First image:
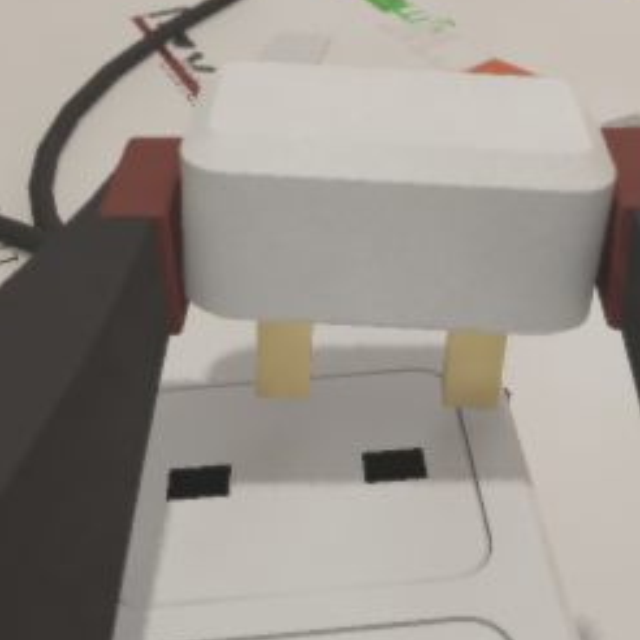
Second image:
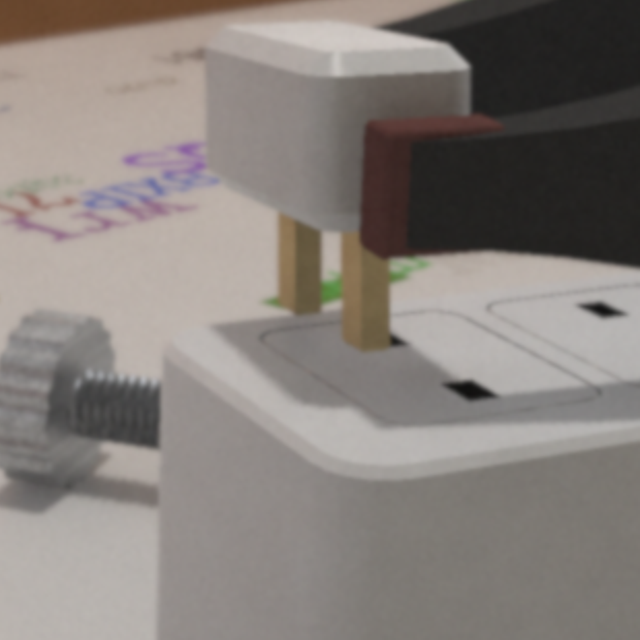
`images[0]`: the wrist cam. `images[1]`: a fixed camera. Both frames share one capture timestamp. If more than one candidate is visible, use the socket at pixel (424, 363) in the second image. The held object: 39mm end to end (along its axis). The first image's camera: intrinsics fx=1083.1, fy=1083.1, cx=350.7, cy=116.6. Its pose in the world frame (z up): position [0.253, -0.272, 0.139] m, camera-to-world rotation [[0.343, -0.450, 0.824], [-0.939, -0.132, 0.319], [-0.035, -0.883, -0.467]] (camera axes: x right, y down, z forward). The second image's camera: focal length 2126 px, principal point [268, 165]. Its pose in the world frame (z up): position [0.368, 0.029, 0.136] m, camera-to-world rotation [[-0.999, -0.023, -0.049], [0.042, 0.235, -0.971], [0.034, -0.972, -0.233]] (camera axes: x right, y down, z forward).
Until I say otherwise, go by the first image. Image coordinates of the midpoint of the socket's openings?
[297, 473]
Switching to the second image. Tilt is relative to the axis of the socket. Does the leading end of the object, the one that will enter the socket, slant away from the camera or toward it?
toward
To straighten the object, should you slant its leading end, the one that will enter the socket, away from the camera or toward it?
away
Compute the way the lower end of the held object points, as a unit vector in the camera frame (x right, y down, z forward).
[0.01, 0.99, 0.16]
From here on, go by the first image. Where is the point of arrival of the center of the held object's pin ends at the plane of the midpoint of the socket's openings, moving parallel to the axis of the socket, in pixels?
[376, 412]
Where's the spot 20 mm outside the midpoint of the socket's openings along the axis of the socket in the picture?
[286, 333]
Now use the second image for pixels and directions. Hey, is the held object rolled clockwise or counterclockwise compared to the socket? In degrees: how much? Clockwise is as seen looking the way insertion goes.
clockwise, 6 degrees
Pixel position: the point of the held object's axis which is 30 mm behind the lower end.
[331, 102]
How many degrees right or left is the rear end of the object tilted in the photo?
3° left.
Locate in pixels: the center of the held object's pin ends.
[331, 328]
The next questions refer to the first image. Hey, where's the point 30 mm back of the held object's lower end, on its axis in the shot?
[393, 177]
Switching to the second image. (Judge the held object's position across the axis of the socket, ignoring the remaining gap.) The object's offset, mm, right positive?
-12.4 mm
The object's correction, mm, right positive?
12.4 mm
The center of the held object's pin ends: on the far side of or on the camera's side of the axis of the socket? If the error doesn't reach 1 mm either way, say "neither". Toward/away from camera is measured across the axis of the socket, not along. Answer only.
far side
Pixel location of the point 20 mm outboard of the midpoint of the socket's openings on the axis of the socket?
[432, 214]
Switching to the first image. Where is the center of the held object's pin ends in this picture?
[375, 394]
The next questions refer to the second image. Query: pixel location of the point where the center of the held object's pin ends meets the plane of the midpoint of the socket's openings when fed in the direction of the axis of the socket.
[330, 348]
